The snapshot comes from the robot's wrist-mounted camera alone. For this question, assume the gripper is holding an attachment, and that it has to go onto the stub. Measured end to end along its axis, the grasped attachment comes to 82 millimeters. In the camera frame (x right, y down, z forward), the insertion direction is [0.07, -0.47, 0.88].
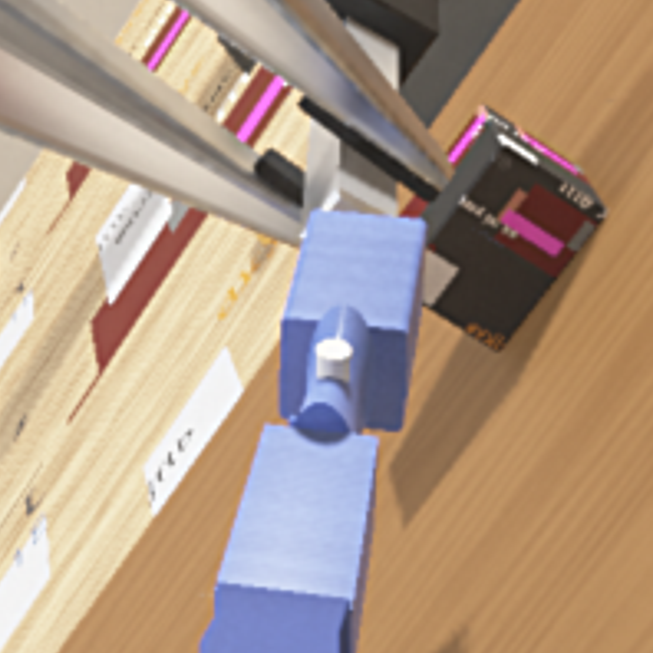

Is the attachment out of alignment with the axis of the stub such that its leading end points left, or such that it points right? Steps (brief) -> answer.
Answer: Leading end at (367, 262)
50 mm back along its center line: (291, 606)
If it were straight, that would be at (357, 608)
The difference has a component of 65.7 px left
At about 12.71 px/mm, that's 65.7 / 12.71 = 5.2 mm
Its rear end leans asin(5.2 / 50) = 6° that way, so its leading end points right
Answer: right

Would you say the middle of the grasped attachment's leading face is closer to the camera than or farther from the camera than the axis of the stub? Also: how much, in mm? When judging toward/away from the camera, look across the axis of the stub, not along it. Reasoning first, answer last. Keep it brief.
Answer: Leading end at (367, 262), stub at (348, 232)
Gap along the axis ≈ 11.7 mm
Pushed straight on, it lands at (368, 203)
Its miss has a component of 29.7 px closer to the camera
Scale that way ≈ 7.88 px/mm
Offset = 29.7 / 7.88 = 3.8 mm
Answer: closer, 3.8 mm

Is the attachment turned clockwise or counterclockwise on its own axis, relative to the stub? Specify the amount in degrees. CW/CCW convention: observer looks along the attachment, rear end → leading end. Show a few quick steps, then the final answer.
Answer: Across its leading end, its midline runs from (309, 256) to (424, 268)
Matched to the stub, that would run from (318, 232) to (415, 291)
So it's rolled about 31° counterclockwise
Answer: counterclockwise, 31°

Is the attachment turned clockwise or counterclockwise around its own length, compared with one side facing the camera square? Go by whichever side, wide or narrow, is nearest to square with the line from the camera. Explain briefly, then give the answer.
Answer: Across its leading end, its midline runs from (309, 256) to (424, 268)
Square to the camera, that would run from (310, 249) to (423, 275)
So it's rolled about 8° counterclockwise
Answer: counterclockwise

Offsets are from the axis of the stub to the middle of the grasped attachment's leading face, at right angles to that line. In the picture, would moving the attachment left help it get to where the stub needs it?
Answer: Yes
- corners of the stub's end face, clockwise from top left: (339, 197), (389, 225), (357, 266), (308, 239)
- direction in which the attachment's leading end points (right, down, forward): [0.18, -0.47, 0.87]
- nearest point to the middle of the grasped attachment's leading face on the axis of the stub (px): (345, 292)
